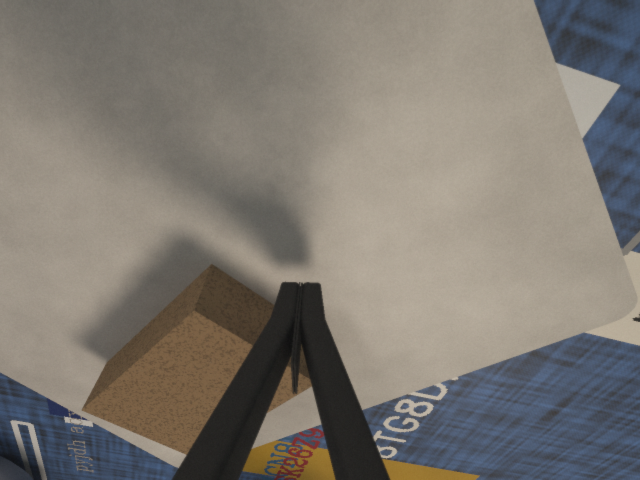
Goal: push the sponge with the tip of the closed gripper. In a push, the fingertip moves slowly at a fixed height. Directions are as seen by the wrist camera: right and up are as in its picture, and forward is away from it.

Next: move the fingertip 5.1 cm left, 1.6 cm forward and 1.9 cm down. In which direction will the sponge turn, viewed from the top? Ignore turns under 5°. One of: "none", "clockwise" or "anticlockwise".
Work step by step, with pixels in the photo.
The push goes from (301, 297) to (183, 337).
In the photo, it goes mostly left.
The center of mass is at (201, 372).
The push's line passes above the center of mass.
Pushing left, above the center of mass, turns it counterclockwise.
Answer: anticlockwise

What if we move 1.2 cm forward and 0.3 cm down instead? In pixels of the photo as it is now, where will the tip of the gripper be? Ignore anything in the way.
(302, 300)

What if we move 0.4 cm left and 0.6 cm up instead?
(292, 282)
